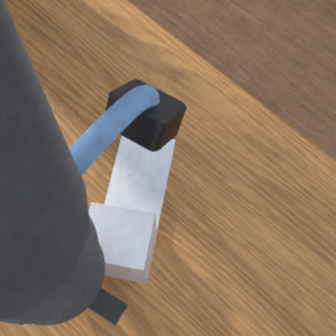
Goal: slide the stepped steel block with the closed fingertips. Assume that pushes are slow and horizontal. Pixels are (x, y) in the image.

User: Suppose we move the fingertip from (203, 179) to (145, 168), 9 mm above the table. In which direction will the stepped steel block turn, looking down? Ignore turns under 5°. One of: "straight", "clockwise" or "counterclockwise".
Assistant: counterclockwise
